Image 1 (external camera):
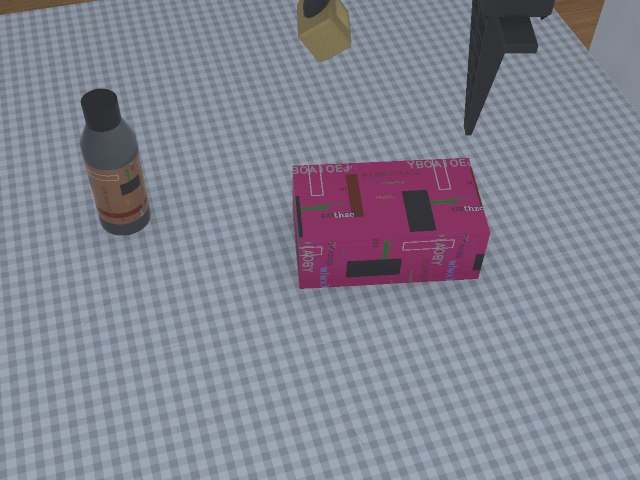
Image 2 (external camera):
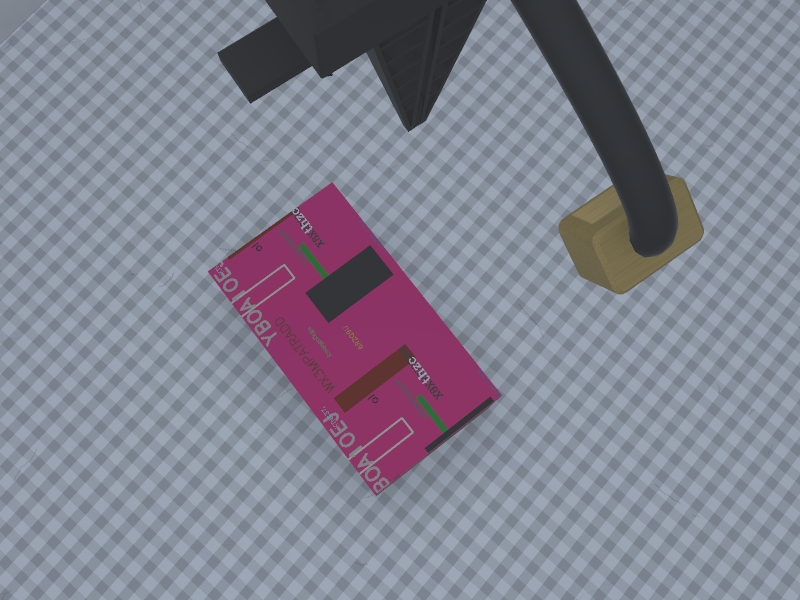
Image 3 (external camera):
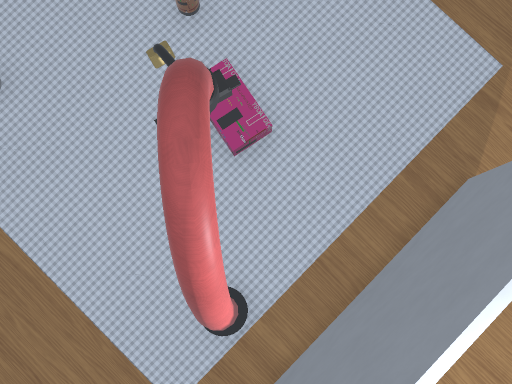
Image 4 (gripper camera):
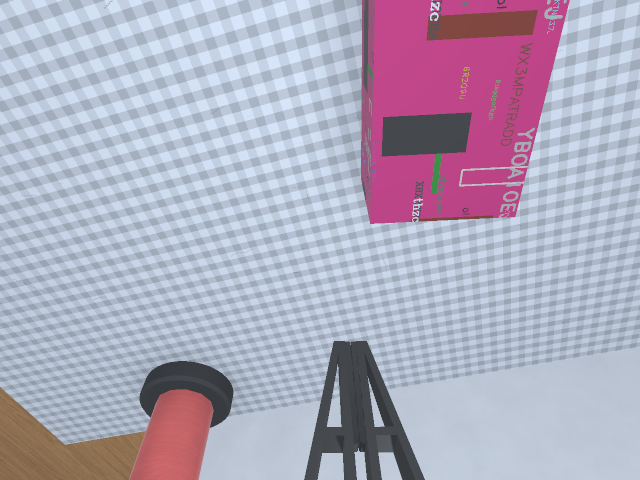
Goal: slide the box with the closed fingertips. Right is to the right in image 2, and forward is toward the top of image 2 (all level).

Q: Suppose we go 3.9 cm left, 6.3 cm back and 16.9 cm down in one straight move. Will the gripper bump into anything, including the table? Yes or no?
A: Yes
